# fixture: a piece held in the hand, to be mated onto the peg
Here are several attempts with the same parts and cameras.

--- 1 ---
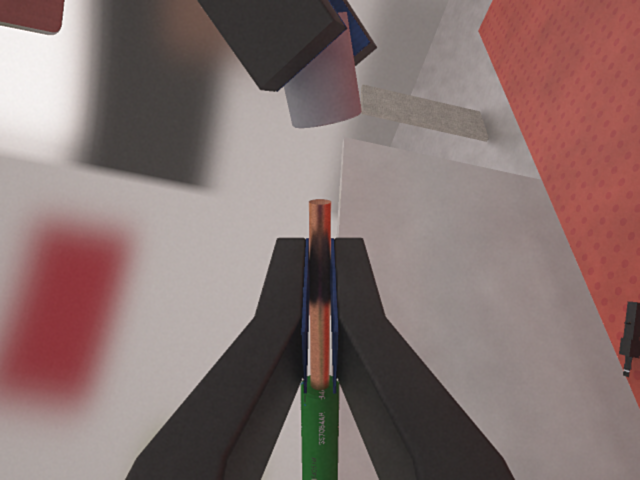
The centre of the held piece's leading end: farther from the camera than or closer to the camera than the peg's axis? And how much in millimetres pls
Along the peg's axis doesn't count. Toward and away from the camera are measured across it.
Farther, 0.1 mm

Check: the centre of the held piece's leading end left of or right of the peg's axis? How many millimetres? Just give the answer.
Right, 1.5 mm
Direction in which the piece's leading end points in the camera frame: [0.20, 0.89, 0.41]

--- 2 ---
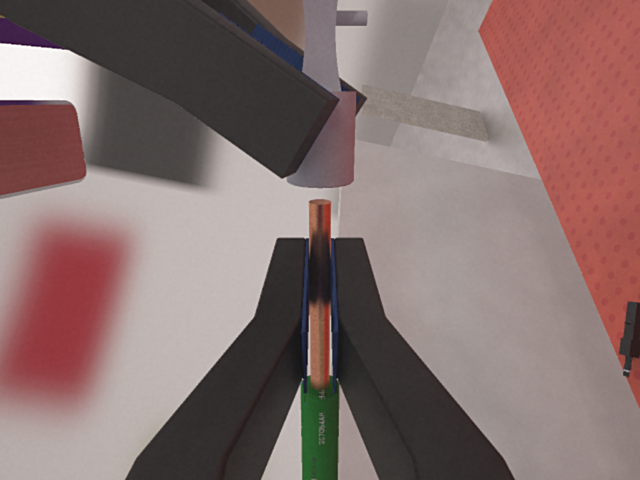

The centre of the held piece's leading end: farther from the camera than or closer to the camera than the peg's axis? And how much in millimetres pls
Farther, 0.1 mm

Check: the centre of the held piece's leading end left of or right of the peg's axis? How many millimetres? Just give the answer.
0.0 mm
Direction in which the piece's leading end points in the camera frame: [0.00, 0.94, 0.33]

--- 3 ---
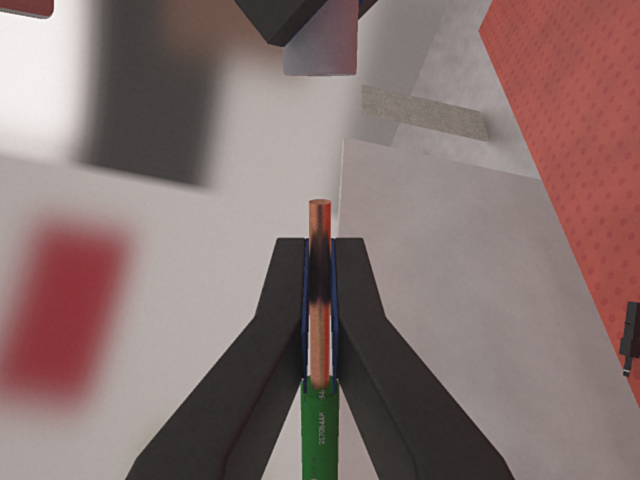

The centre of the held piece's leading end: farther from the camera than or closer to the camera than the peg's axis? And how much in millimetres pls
0.0 mm

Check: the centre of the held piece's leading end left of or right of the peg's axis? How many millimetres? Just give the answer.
0.0 mm
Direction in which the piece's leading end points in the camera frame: [0.00, 0.94, 0.33]

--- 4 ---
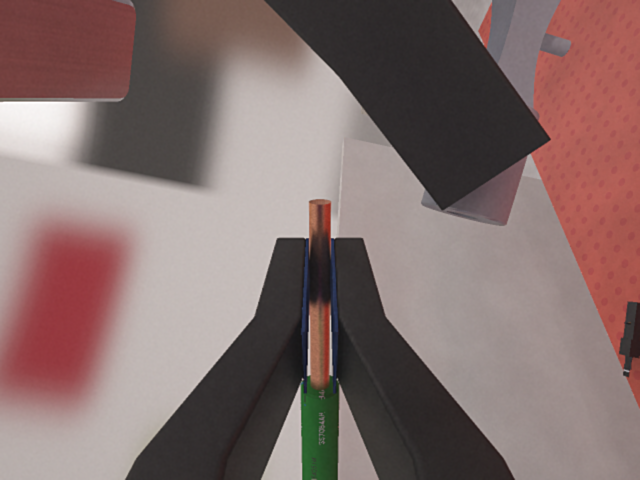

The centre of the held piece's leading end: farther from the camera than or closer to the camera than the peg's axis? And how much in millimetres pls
Closer, 17.2 mm

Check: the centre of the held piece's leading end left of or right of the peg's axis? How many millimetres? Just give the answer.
Right, 29.3 mm
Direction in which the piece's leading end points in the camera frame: [-0.26, 0.96, 0.07]

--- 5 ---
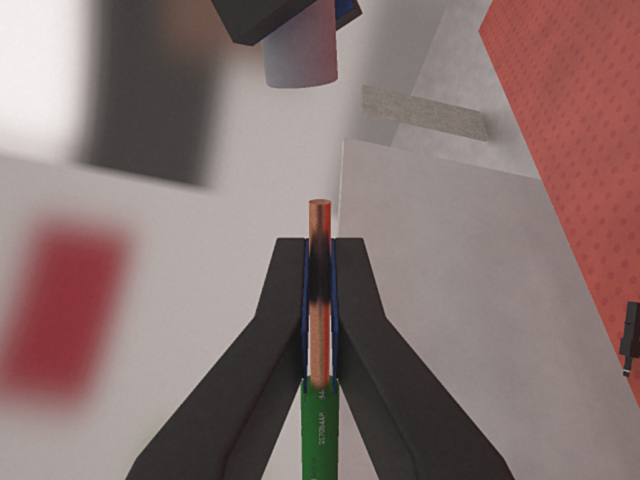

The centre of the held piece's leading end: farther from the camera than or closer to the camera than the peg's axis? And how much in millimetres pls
Farther, 1.4 mm

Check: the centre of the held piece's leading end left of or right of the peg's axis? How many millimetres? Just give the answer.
Left, 3.8 mm
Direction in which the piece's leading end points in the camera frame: [0.07, 0.87, 0.49]

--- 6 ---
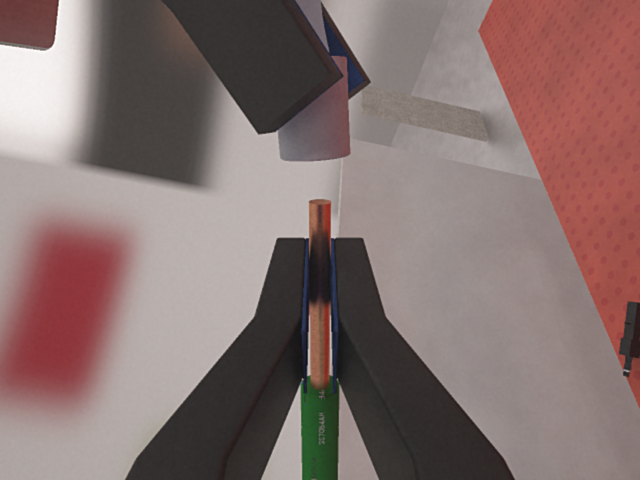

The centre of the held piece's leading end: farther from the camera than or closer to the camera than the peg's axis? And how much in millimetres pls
Closer, 2.4 mm

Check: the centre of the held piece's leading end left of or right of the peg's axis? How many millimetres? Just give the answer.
Left, 1.1 mm
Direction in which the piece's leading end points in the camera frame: [0.06, 0.95, 0.32]

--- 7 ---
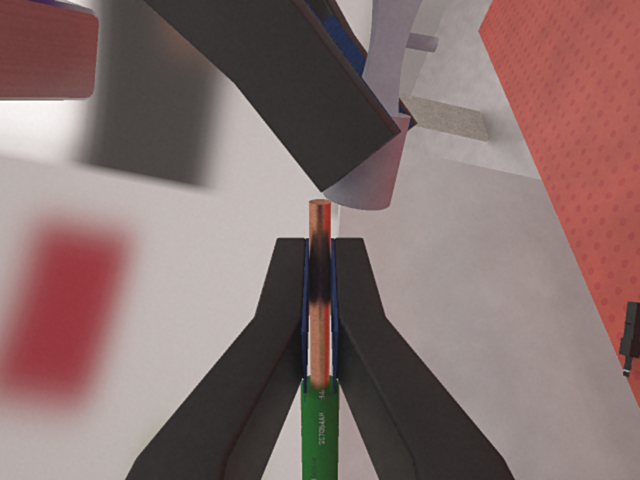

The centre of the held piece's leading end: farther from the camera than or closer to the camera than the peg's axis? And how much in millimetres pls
Closer, 2.5 mm

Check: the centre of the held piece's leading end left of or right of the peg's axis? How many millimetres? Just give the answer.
Right, 8.3 mm
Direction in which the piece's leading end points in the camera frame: [-0.16, 0.91, 0.38]

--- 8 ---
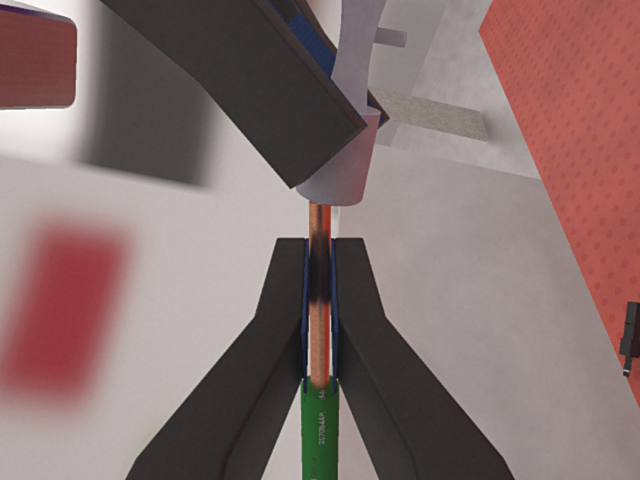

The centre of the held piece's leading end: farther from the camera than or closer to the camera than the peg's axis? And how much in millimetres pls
Closer, 1.5 mm

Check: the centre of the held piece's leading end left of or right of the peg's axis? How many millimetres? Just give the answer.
Right, 2.1 mm
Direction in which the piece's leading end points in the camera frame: [-0.15, 0.88, 0.45]
